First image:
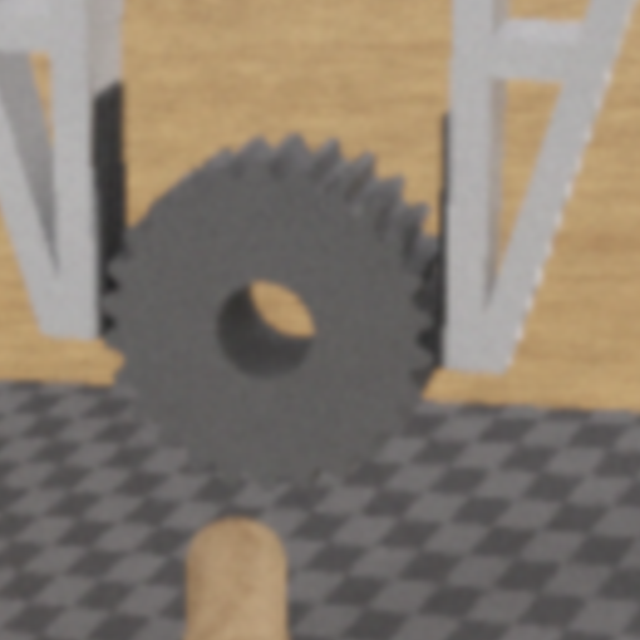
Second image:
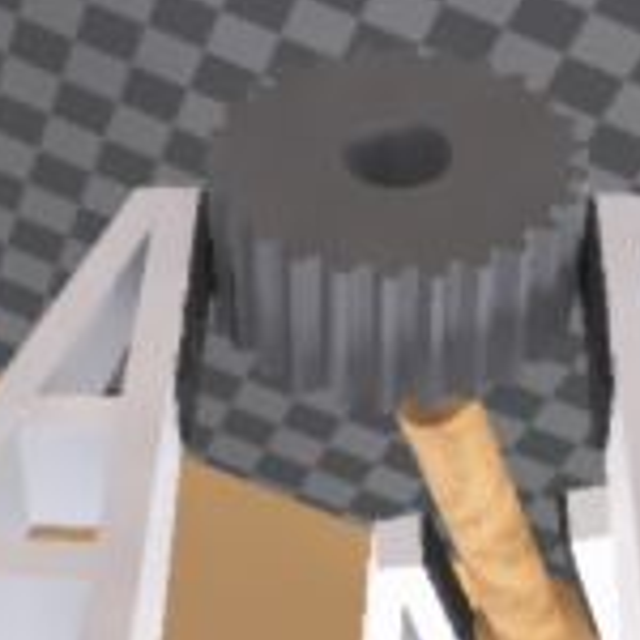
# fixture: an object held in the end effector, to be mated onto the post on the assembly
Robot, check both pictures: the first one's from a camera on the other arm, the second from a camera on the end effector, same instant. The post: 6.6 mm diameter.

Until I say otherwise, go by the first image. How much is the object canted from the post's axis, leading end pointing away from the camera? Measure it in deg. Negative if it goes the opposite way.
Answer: -11.5
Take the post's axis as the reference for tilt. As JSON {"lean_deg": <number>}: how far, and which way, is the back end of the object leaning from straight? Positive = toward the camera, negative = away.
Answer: {"lean_deg": -11.5}
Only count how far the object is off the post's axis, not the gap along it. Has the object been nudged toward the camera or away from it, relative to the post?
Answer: Toward it
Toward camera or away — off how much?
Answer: 6 mm toward the camera.
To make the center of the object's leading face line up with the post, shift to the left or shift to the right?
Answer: Left
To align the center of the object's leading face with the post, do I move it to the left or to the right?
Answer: Left
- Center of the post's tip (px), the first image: (236, 559)
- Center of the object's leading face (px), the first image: (263, 331)
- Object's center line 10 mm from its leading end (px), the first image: (293, 295)
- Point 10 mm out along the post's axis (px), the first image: (236, 482)
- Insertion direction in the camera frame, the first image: [0.00, 0.50, -0.87]
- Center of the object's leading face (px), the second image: (395, 285)
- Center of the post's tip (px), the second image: (432, 392)
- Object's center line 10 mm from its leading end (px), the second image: (397, 173)
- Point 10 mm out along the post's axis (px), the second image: (403, 320)
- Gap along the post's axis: 22 mm
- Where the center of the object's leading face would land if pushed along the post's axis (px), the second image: (461, 449)
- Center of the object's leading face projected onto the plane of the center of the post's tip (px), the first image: (266, 486)
